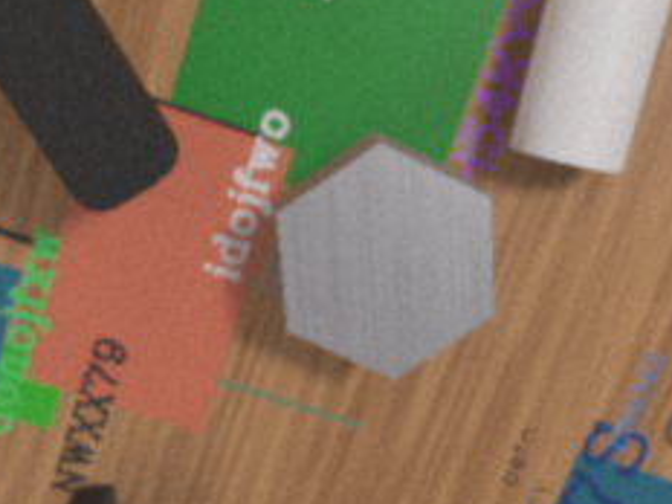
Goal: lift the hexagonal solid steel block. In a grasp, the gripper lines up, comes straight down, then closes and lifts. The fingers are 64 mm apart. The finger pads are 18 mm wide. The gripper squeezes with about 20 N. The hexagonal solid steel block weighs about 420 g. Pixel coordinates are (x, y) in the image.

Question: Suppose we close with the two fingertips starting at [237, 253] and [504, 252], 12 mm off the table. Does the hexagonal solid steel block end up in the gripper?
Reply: Yes
